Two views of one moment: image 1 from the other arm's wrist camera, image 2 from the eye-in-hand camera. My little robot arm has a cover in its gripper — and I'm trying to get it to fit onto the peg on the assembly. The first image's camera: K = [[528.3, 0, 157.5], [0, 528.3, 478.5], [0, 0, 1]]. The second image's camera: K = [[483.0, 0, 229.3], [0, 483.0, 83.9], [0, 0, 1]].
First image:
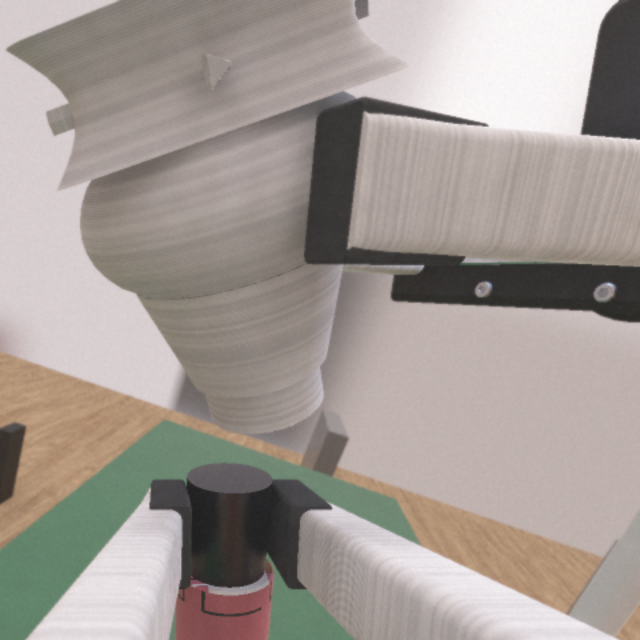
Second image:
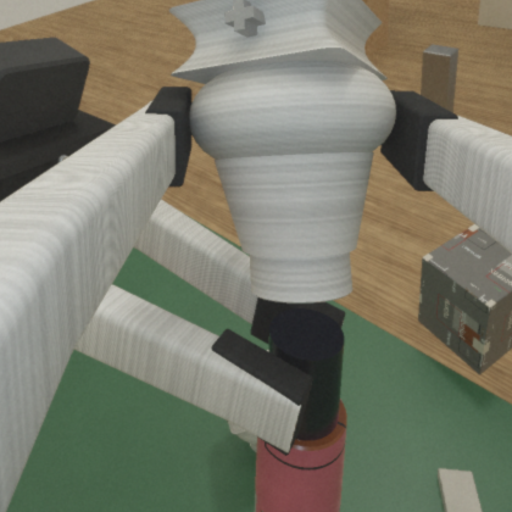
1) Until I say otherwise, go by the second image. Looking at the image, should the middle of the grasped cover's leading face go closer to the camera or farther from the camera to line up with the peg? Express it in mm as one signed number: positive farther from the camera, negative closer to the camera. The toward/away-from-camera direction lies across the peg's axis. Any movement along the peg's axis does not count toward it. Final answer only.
7.5
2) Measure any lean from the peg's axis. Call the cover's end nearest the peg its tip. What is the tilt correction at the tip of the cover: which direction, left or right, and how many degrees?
Left, 7°
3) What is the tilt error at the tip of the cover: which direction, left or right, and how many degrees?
Right, 7°
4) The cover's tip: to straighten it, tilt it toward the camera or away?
Away, by 20°.
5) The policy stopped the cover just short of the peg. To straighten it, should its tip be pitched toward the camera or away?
Its tip should be pitched away from the camera.
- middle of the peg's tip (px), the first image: [229, 477]
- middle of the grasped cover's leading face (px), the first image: [265, 403]
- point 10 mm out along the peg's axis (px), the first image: [231, 438]
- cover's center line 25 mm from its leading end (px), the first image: [244, 301]
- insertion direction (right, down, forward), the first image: [0.00, 0.93, 0.36]
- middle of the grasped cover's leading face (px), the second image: [301, 289]
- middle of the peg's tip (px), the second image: [306, 332]
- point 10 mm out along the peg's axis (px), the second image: [308, 301]
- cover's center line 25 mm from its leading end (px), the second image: [294, 192]
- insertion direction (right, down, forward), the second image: [-0.02, 0.98, 0.20]
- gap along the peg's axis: 18.3 mm
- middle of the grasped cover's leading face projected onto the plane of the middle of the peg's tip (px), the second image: [298, 350]
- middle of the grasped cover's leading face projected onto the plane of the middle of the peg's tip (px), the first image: [260, 476]
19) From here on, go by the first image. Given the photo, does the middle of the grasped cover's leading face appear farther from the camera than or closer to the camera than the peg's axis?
farther
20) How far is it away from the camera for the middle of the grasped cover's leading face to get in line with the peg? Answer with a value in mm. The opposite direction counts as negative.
-1.8
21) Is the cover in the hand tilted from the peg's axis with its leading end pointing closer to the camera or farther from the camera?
farther
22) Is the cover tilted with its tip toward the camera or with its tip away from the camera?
It's tilted 17° with its tip away from the camera.
